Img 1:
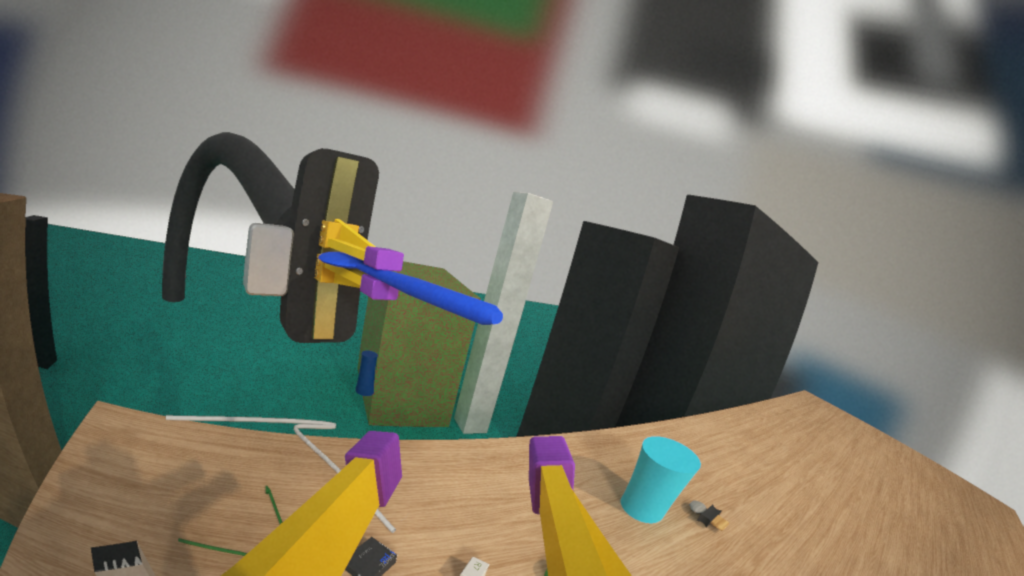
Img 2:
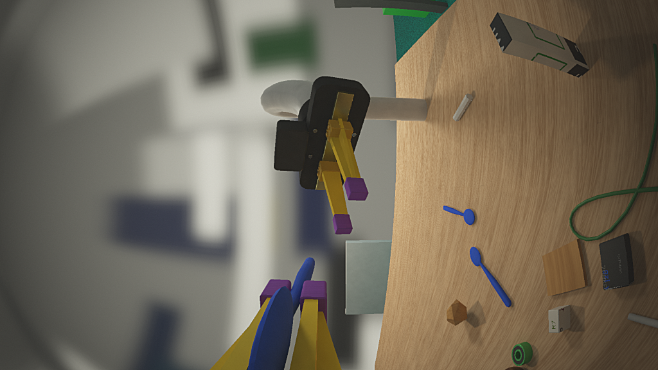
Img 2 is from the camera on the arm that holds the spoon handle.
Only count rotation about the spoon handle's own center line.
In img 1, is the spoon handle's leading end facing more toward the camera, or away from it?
toward

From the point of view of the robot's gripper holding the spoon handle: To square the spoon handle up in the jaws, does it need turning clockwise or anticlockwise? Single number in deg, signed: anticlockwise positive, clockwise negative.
6

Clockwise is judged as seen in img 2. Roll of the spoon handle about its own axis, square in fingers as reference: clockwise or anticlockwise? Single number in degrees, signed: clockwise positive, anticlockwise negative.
6

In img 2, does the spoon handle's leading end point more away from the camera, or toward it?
away
